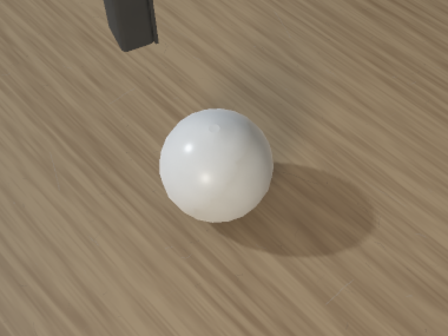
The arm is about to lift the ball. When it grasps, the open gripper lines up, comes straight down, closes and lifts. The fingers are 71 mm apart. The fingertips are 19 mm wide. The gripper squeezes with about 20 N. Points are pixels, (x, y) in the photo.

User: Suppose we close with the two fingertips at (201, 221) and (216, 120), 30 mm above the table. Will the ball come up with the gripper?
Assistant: Yes.
